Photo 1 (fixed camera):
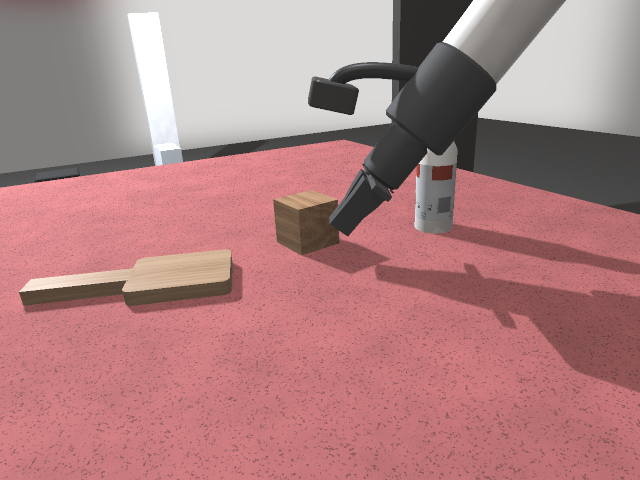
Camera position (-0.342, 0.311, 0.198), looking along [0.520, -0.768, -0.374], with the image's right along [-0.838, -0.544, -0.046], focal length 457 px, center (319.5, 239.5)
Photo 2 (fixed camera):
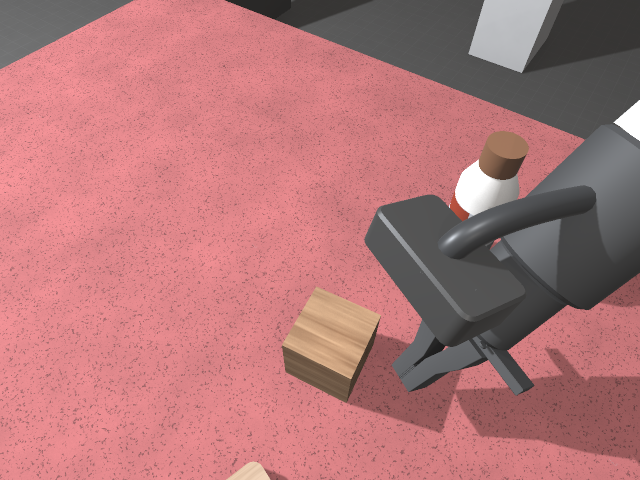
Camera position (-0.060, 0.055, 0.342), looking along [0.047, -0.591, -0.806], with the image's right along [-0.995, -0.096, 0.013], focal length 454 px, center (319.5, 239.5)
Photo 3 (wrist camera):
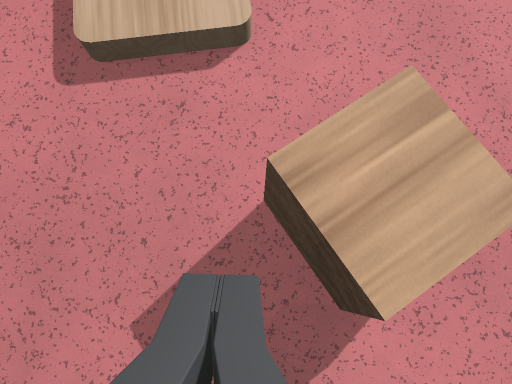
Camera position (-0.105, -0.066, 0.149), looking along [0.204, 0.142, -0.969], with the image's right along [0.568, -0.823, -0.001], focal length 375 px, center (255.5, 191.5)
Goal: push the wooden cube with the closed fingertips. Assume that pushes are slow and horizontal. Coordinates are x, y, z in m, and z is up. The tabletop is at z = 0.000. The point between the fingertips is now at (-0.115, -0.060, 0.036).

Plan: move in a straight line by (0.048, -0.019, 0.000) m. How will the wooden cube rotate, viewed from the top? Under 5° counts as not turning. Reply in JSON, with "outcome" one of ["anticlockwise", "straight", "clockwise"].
{"outcome": "straight"}

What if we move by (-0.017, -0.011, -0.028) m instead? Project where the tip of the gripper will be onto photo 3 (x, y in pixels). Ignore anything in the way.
(226, 363)
